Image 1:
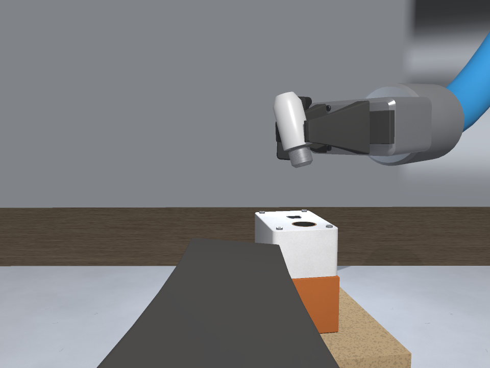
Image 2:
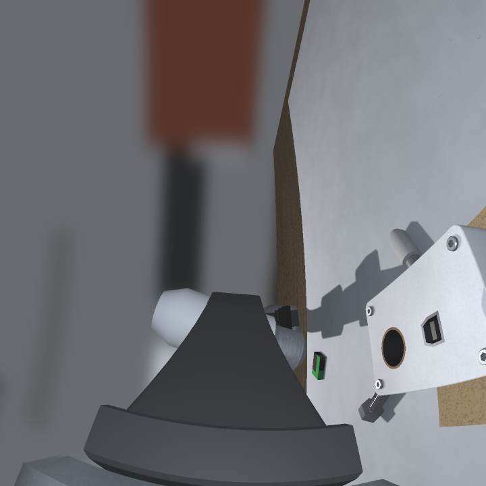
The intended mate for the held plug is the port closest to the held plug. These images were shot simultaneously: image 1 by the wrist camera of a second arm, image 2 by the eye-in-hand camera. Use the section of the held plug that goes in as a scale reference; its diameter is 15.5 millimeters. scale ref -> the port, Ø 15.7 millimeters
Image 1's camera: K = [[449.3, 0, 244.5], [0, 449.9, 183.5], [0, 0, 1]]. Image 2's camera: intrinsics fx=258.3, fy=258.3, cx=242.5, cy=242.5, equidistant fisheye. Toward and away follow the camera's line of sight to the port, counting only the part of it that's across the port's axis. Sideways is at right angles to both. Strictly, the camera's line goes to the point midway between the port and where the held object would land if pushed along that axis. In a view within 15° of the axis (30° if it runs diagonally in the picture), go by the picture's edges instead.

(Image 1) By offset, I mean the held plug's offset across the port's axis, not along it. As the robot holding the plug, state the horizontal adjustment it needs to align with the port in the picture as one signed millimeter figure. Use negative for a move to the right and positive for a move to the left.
-1.2 mm
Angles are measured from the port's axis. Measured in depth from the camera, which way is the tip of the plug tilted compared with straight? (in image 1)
Toward the camera
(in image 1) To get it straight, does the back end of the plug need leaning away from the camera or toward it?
Toward the camera
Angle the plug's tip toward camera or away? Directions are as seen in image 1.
away
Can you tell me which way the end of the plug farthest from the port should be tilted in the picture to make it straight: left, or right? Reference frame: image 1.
Right
